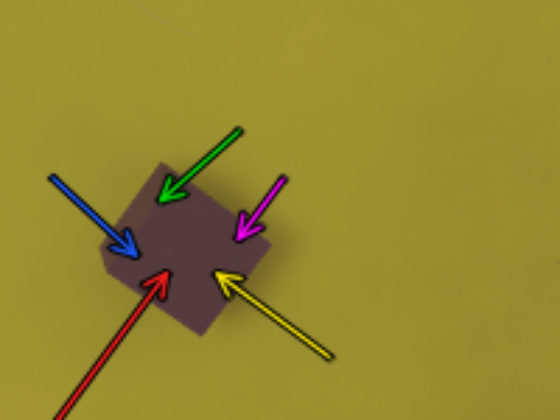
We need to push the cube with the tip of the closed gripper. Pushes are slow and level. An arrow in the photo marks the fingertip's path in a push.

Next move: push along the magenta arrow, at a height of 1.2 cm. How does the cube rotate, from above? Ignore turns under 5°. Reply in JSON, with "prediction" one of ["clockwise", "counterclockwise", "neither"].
{"prediction": "clockwise"}
